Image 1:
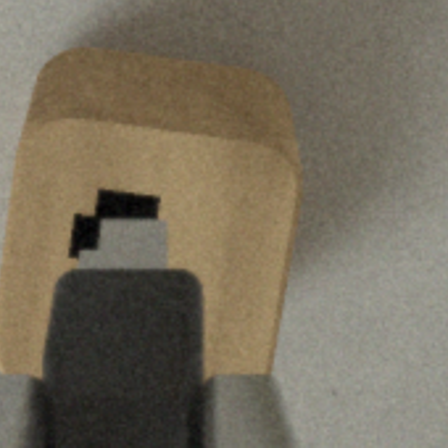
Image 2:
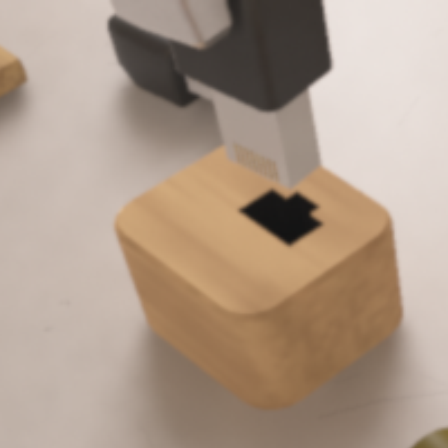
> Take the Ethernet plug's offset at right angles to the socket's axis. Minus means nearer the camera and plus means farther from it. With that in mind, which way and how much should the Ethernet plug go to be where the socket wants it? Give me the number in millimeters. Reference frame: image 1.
+3.5 mm

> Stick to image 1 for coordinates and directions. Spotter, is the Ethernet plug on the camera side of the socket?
Yes

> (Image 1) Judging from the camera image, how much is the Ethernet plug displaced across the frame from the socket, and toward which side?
1.6 mm toward the right

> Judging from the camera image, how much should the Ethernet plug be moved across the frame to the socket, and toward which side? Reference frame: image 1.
1.6 mm toward the left

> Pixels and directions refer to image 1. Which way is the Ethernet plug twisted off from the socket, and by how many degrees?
Counterclockwise, 8°

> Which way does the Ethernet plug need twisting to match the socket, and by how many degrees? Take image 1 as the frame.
Clockwise, 8°

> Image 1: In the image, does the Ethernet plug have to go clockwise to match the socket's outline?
Yes.
